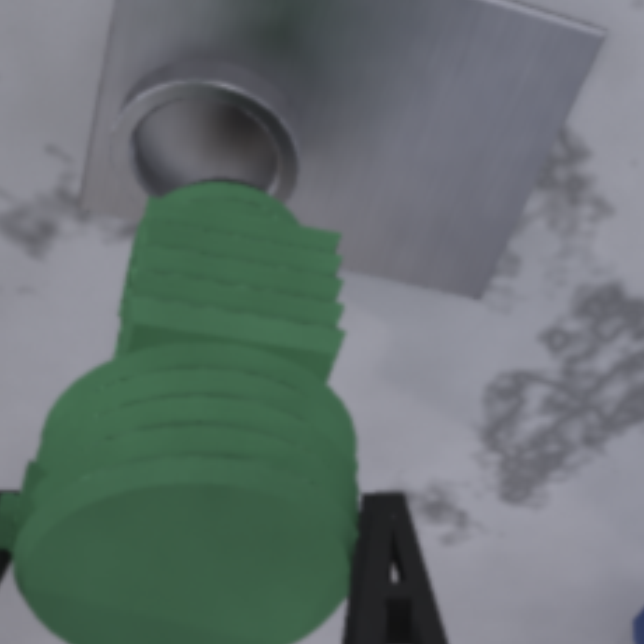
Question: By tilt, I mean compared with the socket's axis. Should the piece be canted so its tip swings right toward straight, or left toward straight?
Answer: Right
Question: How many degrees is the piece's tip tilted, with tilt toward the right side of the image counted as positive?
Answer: -4°
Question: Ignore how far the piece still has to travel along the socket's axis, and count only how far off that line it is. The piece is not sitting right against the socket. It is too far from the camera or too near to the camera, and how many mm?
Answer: Too far from the camera, by 6.1 mm.
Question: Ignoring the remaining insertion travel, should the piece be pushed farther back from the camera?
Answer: No.
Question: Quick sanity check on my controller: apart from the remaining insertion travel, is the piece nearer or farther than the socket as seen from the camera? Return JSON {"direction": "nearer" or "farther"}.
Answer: {"direction": "farther"}
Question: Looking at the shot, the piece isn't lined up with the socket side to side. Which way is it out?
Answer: Right
